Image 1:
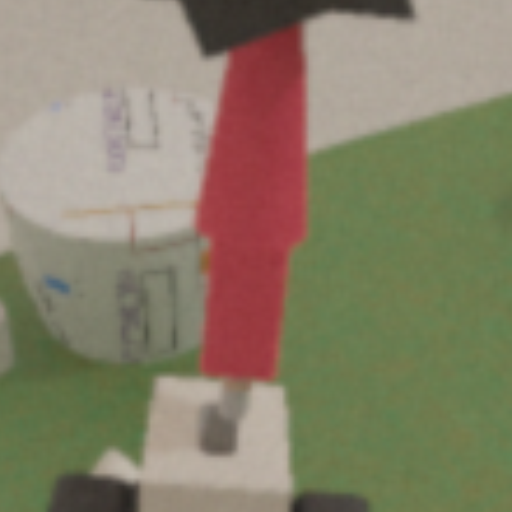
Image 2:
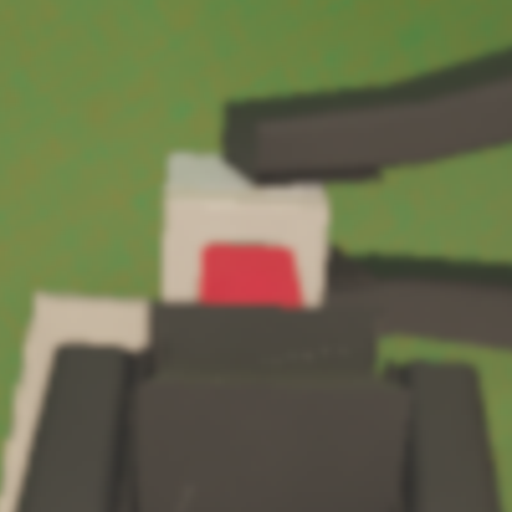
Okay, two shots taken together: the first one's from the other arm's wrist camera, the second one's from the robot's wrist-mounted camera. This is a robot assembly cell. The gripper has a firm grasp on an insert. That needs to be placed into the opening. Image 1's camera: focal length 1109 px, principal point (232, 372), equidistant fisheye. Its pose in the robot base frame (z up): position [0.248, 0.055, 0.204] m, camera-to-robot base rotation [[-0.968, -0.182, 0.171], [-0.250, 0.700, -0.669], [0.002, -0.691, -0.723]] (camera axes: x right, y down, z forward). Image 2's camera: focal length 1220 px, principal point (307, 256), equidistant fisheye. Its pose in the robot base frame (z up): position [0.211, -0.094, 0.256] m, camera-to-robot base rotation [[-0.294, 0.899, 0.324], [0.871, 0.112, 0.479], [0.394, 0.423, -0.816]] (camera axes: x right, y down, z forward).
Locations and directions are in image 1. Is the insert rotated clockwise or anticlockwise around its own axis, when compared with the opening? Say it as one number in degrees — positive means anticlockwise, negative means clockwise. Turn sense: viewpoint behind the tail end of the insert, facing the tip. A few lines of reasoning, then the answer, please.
Across its tip, its midline runs from (220, 396) to (246, 398)
Matched to the opening, that would run from (220, 396) to (246, 398)
So it's rolled about 0°
Answer: 0

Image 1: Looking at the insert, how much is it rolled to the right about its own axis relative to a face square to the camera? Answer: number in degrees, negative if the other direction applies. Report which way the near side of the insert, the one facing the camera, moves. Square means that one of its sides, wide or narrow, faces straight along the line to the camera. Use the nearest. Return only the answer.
+2

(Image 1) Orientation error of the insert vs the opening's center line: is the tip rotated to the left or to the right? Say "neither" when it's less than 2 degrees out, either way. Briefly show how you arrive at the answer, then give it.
Tip at (233, 397)
30 mm back along its center line: (260, 121)
If it were straight, that would be at (260, 121)
The difference has a component of 0.1 px to the right
At about 10.49 px/mm, that's 0.1 / 10.49 = 0.0 mm
Its tail end leans asin(0.0 / 30) = 0° that way
Answer: neither

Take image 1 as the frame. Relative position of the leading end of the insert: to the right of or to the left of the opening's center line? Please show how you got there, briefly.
Tip at (233, 397), opening at (218, 427)
Gap along the axis ≈ 3.8 mm
Pushed straight in, it lands at (230, 428)
Its miss has a component of 12.2 px to the right
Scale that way ≈ 9.29 px/mm
Offset = 12.2 / 9.29 = 1.3 mm
Answer: Right
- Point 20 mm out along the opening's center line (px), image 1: (234, 254)
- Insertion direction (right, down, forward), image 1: [-0.09, 0.89, 0.46]
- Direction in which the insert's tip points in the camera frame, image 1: [-0.09, 0.88, 0.46]
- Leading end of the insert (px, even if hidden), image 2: (245, 256)
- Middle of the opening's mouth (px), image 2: (244, 255)
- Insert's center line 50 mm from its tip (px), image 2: (263, 439)
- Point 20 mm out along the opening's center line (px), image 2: (249, 313)
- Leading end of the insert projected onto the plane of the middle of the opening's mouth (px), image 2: (244, 246)
